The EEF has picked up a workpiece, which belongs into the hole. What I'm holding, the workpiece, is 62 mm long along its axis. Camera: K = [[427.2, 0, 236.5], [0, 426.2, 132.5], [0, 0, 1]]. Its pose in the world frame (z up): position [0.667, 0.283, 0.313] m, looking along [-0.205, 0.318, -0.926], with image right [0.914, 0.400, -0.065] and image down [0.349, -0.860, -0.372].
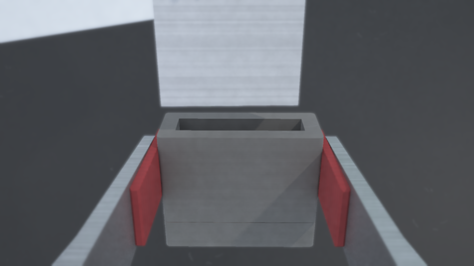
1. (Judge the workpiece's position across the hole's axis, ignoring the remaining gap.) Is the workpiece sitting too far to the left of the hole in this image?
Yes

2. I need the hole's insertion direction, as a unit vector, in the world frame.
[0.23, -0.64, -0.74]

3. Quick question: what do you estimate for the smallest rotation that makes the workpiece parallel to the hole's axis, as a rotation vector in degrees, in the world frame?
[0, 0, 0]

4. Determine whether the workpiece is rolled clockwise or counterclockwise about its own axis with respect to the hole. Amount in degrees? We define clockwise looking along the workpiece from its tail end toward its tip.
counterclockwise, 2°

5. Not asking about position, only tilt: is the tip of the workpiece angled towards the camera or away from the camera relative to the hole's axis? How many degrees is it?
0°

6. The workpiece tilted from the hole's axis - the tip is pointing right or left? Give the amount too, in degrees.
0°

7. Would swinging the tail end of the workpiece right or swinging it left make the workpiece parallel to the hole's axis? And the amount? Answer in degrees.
0°

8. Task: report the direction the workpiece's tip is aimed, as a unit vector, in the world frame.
[0.22, -0.64, -0.74]

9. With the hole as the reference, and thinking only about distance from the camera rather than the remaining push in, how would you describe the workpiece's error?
Closer to the camera than the target
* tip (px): (229, 101)
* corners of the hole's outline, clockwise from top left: (179, 118), (301, 118), (305, 130), (175, 130)
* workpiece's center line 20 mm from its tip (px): (229, 17)
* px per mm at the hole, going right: 3.8
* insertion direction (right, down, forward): [0.00, 0.90, 0.44]
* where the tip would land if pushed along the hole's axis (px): (230, 133)
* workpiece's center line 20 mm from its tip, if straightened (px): (229, 17)
